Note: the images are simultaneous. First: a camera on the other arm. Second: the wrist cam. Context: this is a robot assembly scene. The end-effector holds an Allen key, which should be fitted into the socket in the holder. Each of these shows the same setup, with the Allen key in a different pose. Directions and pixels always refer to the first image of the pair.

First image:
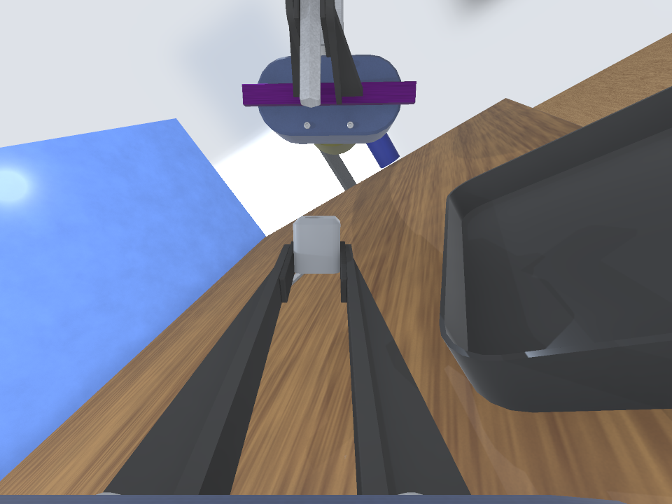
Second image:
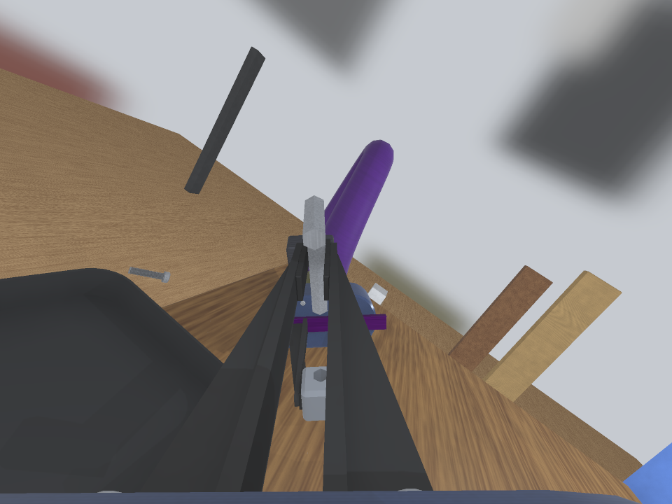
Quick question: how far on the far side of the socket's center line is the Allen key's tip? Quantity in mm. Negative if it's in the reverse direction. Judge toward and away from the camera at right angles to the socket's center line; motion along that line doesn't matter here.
-4.1
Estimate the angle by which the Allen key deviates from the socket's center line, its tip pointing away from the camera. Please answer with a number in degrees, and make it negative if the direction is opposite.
-11
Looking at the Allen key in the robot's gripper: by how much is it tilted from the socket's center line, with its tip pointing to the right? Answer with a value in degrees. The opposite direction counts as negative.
-1

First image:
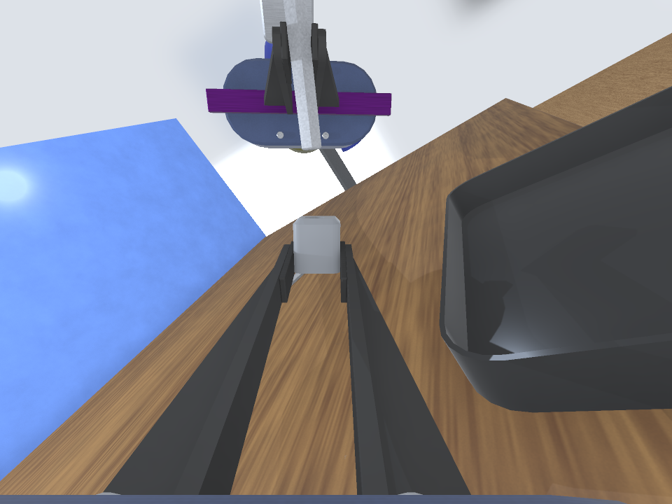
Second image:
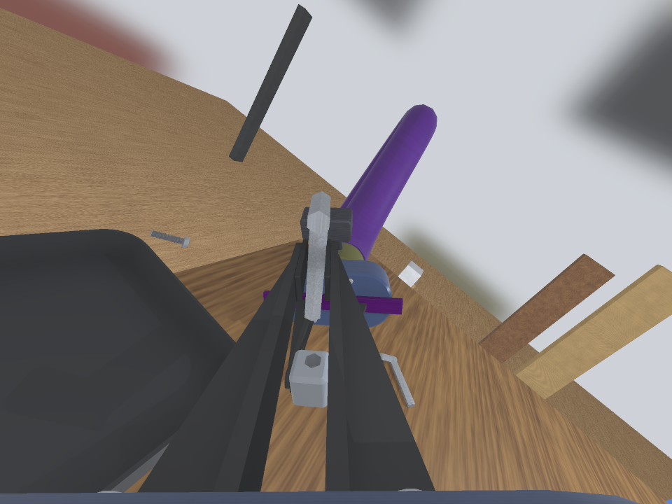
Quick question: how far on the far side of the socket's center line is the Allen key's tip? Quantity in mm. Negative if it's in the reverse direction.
-5.9
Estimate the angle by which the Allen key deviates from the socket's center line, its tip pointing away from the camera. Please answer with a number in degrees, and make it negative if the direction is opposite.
5
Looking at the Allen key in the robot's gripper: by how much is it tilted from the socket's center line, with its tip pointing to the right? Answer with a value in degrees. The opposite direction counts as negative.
6

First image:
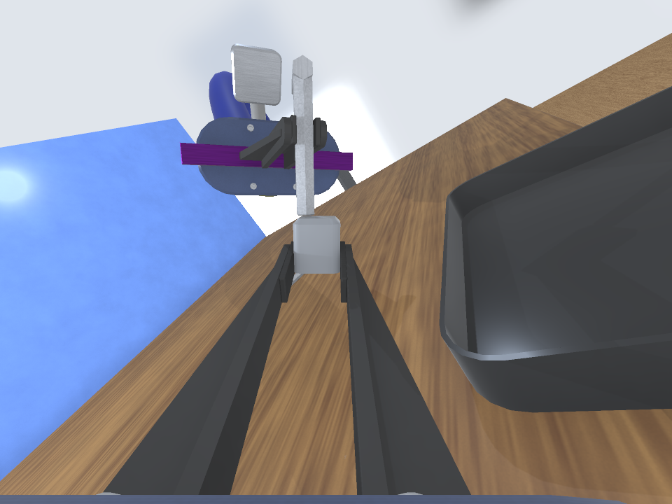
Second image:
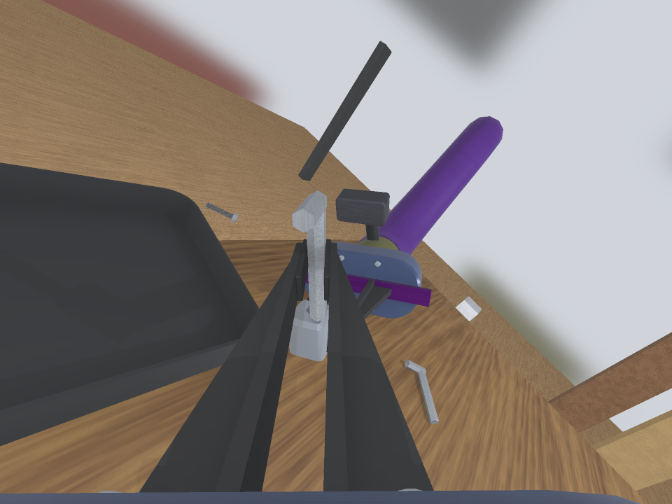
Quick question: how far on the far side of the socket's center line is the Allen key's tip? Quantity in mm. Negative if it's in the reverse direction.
6.2
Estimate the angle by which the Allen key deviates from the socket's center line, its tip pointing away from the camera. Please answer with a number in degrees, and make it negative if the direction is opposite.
0
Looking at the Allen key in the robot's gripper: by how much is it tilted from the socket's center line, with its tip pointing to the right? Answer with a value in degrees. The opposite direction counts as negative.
0

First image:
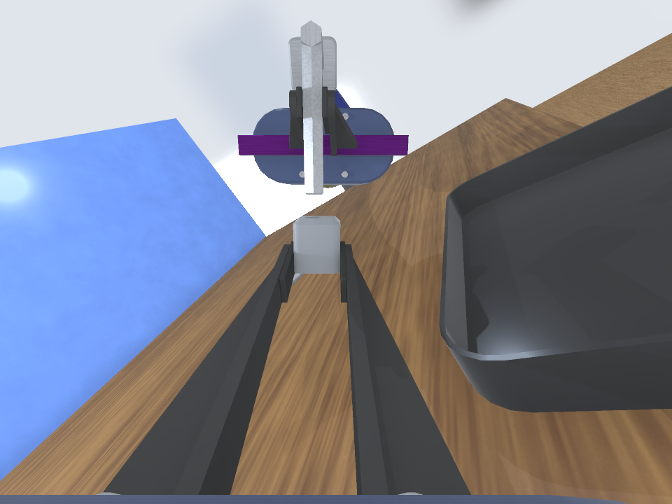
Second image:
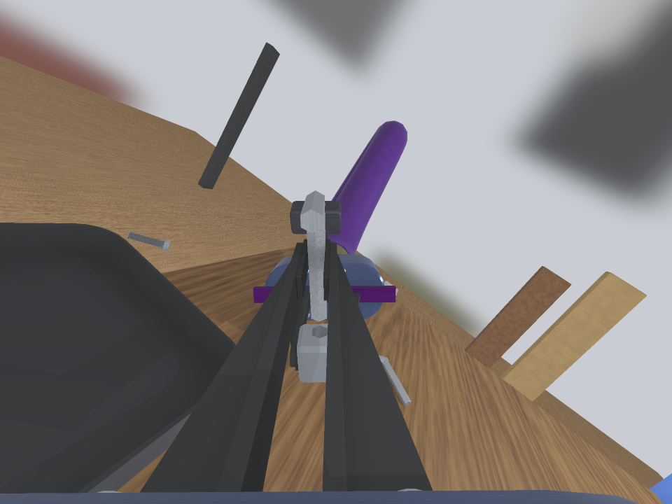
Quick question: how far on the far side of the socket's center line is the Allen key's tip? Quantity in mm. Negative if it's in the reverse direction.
0.0
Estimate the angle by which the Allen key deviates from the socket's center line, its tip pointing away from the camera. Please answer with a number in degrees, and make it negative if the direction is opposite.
0
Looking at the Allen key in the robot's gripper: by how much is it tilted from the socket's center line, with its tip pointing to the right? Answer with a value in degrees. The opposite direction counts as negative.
0

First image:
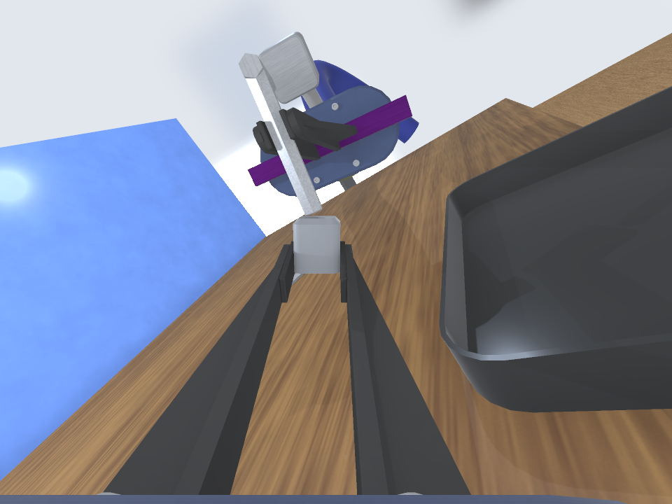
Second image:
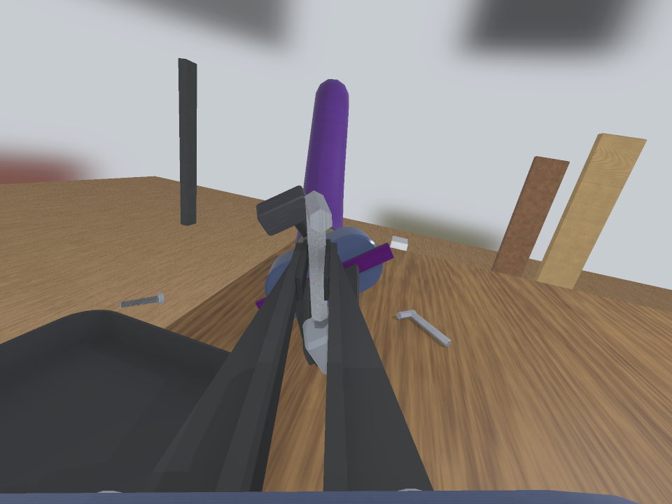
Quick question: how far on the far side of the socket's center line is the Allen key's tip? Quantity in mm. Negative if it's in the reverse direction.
-1.7
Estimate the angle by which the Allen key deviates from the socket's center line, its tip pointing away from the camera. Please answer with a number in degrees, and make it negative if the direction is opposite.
1
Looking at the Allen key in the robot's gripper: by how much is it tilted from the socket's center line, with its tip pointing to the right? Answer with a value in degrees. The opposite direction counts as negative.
22

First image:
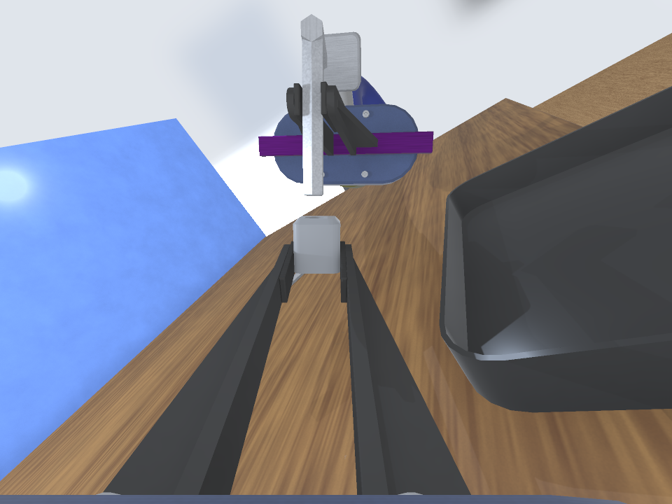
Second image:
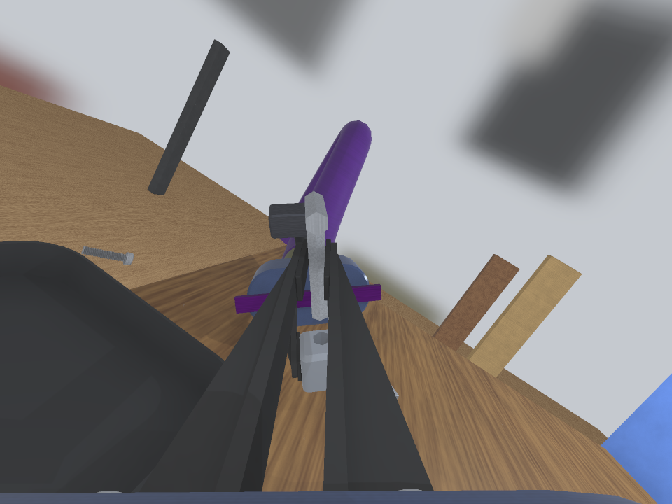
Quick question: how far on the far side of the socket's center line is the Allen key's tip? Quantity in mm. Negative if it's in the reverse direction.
-6.6
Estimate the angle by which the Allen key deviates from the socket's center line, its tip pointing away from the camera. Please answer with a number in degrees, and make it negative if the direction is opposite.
-1
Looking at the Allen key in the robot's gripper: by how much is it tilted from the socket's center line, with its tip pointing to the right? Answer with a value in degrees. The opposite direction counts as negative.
-1
